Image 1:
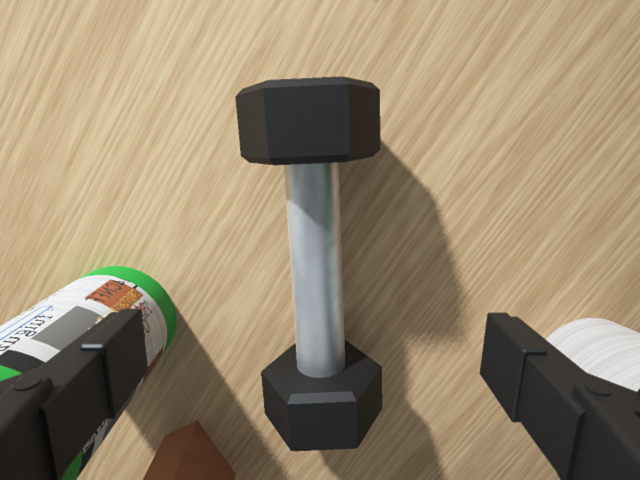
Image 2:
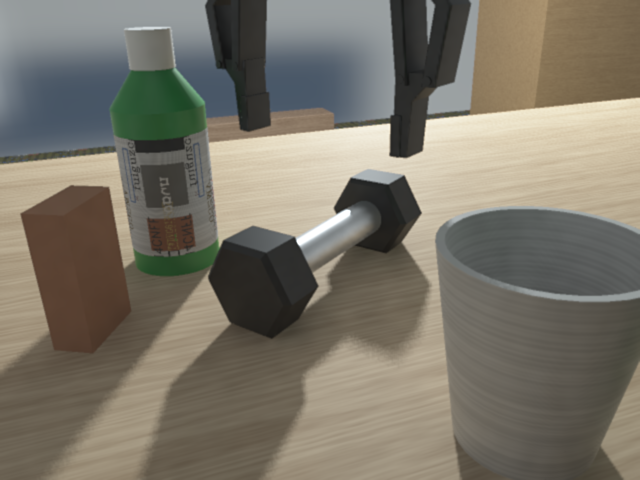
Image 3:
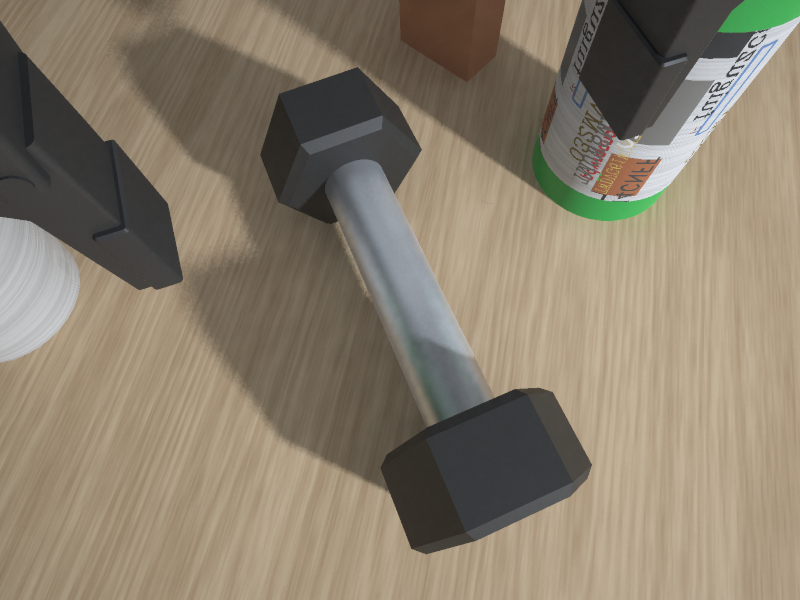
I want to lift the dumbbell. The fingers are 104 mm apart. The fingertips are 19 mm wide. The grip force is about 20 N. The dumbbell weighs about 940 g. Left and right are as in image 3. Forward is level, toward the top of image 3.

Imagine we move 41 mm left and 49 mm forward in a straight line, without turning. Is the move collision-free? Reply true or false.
true
